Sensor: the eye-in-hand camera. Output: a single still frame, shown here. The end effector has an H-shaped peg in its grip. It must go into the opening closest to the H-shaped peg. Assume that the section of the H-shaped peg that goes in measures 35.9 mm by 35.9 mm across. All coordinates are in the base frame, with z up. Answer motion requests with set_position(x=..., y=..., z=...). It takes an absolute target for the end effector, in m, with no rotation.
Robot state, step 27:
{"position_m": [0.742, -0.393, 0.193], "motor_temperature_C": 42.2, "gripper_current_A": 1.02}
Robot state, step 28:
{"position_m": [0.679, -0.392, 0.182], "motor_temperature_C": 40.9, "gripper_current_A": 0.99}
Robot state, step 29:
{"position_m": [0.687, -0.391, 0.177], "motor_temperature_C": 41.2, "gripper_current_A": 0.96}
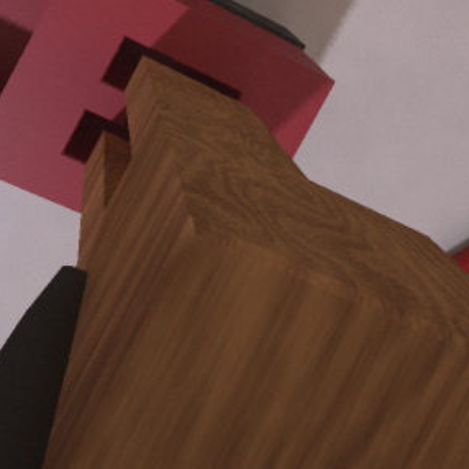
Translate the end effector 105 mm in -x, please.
set_position(x=0.582, y=-0.391, z=0.177)
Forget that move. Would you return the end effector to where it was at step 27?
set_position(x=0.742, y=-0.393, z=0.193)
